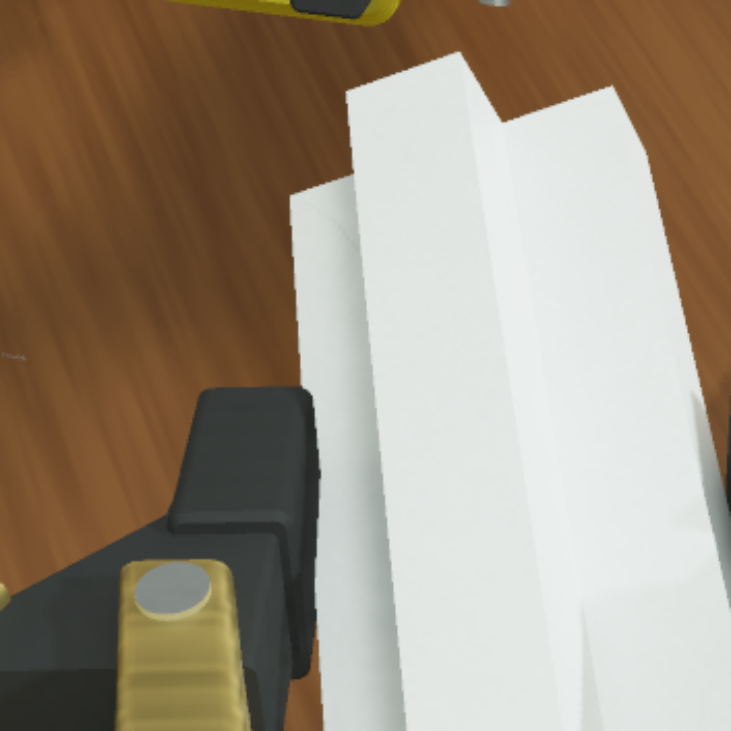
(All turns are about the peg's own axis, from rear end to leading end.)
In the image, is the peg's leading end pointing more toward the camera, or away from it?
Away

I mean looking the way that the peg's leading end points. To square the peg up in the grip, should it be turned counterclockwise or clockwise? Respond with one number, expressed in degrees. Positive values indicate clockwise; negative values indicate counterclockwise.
+19

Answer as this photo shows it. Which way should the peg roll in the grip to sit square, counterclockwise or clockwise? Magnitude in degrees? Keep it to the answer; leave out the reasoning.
Clockwise, 19 degrees

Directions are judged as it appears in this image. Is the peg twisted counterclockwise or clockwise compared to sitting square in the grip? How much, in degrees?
Counterclockwise, 19 degrees
